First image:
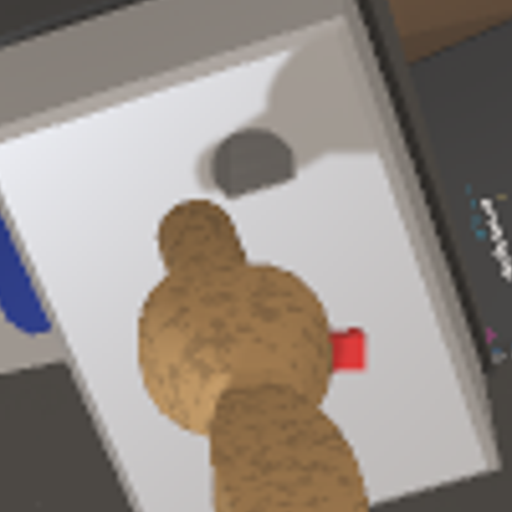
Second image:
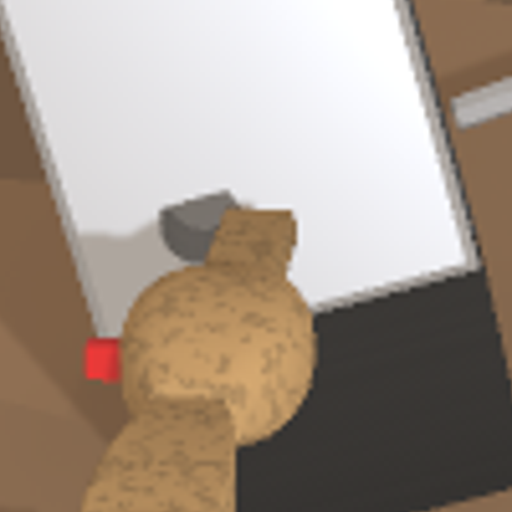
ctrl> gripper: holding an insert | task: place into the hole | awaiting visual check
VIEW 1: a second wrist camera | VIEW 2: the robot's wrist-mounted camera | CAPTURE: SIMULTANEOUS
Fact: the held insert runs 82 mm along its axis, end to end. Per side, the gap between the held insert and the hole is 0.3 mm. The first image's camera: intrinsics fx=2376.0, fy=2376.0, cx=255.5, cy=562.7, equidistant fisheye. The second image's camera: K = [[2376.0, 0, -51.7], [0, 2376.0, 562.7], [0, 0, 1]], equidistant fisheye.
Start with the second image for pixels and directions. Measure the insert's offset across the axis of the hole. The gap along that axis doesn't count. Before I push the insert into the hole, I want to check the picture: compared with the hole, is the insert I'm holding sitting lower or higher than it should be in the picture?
higher
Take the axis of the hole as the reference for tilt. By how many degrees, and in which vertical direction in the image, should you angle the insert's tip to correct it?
9° down
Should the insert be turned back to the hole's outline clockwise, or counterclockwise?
counterclockwise
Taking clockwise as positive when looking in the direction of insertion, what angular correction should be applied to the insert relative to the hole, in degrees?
-17°
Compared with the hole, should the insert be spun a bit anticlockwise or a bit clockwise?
anticlockwise
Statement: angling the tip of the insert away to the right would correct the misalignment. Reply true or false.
false
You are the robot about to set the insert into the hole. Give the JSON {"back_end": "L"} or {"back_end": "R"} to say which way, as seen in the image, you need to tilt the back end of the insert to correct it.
{"back_end": "R"}
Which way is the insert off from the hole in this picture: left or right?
right
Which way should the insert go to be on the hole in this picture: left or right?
left
